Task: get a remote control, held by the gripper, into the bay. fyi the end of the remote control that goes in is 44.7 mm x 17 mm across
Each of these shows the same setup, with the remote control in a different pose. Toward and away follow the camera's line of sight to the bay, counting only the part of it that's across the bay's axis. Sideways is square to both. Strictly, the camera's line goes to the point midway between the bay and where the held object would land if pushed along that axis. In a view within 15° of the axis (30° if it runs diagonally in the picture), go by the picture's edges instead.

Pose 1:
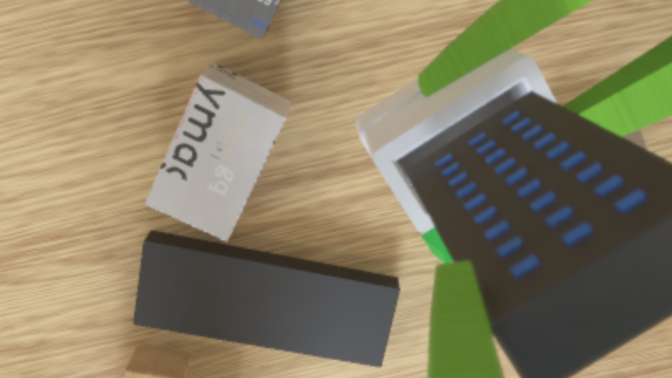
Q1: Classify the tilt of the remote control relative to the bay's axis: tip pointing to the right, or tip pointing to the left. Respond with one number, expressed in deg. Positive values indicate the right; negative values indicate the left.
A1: -0.1
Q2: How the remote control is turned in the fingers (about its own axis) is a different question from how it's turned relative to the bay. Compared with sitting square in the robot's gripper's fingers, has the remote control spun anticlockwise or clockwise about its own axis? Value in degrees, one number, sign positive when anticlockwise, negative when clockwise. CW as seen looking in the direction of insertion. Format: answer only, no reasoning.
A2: 29.3
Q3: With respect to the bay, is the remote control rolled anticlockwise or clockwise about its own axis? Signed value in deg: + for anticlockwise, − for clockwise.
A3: 0.0
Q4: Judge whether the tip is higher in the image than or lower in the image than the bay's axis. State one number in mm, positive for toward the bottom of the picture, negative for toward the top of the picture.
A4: 0.0
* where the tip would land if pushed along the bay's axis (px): [474, 146]

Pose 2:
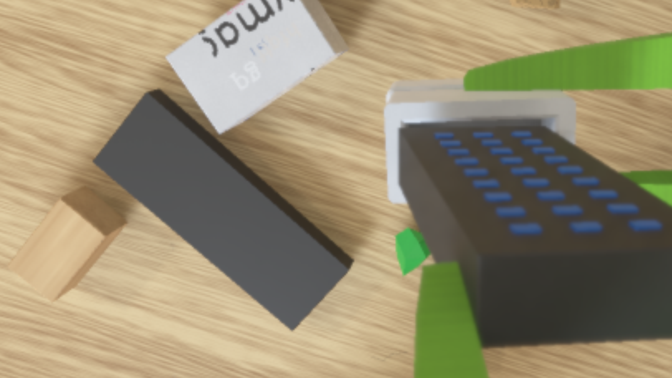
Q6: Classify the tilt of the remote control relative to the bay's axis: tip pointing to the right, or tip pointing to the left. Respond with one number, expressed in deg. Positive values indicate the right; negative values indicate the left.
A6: -8.3
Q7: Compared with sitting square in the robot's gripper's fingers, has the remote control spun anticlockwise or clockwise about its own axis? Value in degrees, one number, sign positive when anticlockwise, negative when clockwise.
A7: -2.2
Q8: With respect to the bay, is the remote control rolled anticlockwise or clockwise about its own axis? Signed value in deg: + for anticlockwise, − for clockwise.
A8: -2.2
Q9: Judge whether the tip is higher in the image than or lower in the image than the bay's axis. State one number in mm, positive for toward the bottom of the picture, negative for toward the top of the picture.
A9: -0.1
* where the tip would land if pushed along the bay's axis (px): [470, 151]

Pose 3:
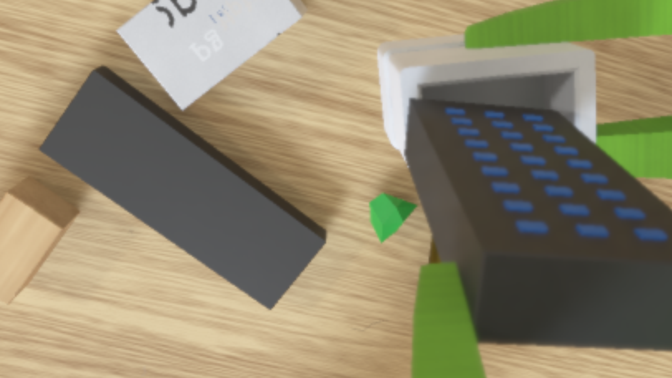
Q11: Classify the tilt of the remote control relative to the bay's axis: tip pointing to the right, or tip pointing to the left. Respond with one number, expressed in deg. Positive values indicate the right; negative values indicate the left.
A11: 0.9
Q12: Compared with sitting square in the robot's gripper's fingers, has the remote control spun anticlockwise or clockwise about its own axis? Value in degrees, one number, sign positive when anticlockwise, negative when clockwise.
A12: -7.3
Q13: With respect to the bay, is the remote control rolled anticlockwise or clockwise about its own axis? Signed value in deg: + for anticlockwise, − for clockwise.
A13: -10.3
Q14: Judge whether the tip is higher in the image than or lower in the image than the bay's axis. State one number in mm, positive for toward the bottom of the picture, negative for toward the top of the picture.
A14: 5.7
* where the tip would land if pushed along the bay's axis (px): [479, 131]

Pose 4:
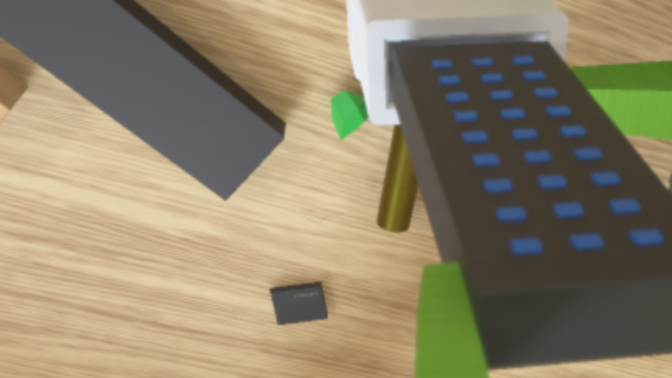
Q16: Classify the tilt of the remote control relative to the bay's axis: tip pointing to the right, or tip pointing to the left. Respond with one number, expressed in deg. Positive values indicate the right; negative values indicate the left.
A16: 0.0
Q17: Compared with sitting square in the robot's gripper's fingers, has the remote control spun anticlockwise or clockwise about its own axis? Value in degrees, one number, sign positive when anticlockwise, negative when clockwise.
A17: 0.0
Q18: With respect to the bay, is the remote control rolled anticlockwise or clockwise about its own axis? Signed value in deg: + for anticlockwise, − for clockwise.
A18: 0.0
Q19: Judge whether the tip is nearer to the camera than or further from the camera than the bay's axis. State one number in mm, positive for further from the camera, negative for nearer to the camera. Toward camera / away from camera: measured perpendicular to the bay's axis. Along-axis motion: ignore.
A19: -0.7
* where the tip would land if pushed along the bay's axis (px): [467, 67]

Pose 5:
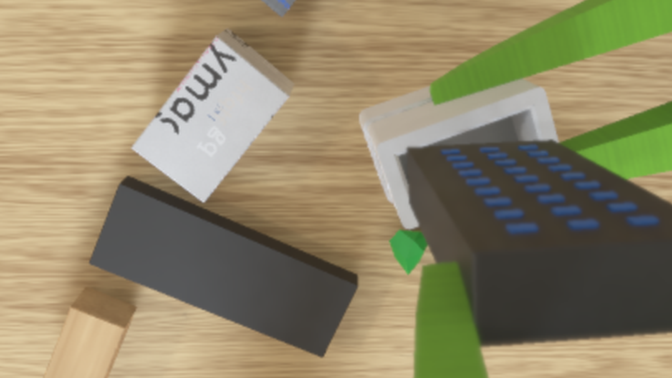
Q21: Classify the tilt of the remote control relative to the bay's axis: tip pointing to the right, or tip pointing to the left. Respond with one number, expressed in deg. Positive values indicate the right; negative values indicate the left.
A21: 1.7
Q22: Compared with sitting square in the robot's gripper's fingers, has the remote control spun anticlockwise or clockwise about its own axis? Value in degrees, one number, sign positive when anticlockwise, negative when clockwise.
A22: 0.0
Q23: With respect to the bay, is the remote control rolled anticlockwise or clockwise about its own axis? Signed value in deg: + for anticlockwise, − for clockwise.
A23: -16.2
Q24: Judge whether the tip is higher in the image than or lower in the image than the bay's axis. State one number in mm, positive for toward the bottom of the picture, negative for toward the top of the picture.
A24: -1.6
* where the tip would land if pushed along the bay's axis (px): [465, 154]

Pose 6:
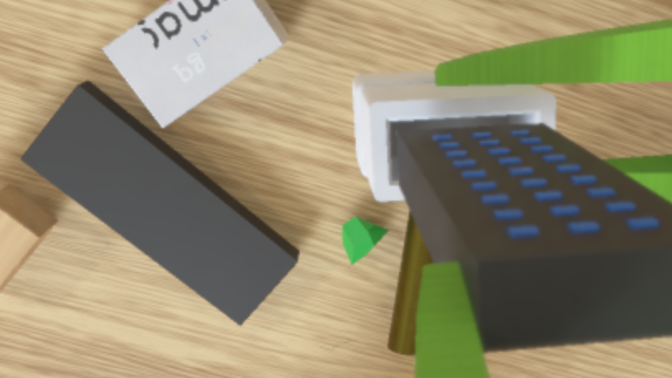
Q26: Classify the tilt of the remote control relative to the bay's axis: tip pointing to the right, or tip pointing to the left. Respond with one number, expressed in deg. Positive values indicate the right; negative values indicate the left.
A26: 0.0
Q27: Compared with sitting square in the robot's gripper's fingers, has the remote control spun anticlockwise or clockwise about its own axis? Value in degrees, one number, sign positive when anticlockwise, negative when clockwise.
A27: 0.0
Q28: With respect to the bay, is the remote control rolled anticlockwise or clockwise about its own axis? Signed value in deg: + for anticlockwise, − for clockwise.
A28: 0.0
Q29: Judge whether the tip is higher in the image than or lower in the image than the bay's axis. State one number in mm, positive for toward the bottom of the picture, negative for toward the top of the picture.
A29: 0.0
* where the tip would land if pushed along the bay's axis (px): [464, 147]

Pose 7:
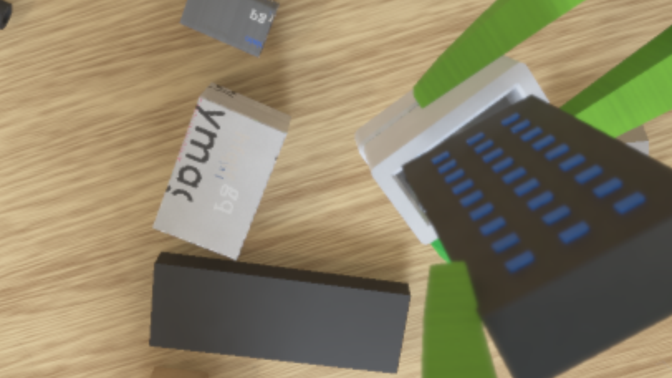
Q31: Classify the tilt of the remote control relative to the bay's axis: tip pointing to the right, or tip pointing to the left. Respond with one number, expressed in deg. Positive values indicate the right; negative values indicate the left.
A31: 0.0
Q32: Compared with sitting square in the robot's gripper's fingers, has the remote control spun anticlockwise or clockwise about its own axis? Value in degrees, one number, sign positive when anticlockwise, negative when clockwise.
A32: 25.6
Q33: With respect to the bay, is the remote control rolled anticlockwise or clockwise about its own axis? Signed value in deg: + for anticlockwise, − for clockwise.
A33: -7.3
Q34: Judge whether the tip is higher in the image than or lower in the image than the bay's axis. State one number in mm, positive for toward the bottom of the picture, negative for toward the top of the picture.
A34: -2.9
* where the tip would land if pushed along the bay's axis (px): [470, 147]

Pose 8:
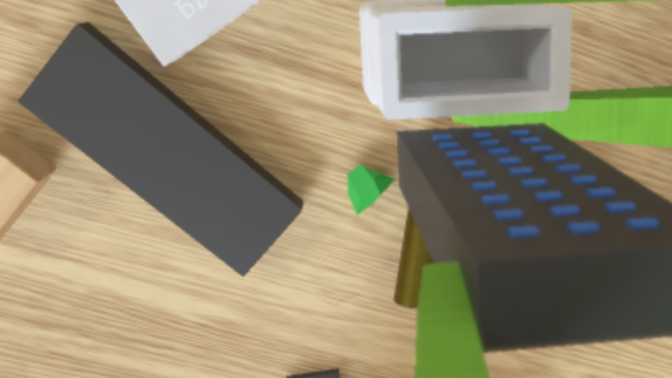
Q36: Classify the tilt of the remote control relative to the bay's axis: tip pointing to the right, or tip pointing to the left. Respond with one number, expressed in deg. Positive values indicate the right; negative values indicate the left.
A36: 0.0
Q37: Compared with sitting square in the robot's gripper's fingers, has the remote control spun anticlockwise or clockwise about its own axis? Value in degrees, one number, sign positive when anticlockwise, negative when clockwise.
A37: 0.0
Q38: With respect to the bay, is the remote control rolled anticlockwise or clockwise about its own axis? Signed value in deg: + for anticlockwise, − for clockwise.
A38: 0.0
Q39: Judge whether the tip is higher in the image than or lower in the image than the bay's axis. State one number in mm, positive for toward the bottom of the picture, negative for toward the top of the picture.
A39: 25.8
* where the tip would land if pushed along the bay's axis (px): [465, 148]
